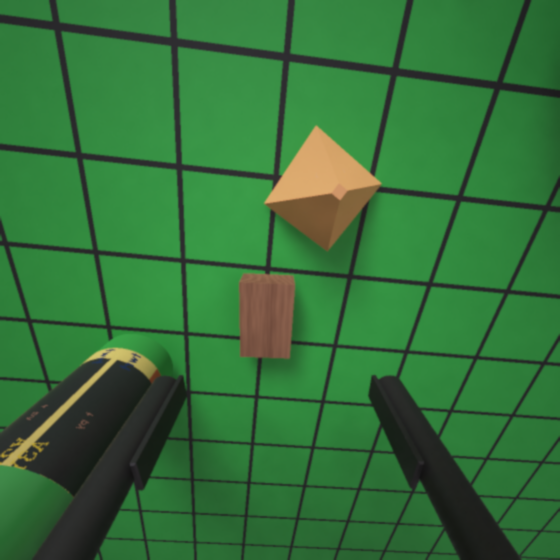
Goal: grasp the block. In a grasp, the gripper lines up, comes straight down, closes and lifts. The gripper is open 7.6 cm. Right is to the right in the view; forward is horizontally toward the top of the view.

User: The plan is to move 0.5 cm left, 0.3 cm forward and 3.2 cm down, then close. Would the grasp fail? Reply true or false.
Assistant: true

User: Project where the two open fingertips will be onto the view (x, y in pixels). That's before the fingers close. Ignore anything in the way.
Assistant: (198, 334) and (338, 334)

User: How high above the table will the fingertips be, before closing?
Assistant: 2.0 cm
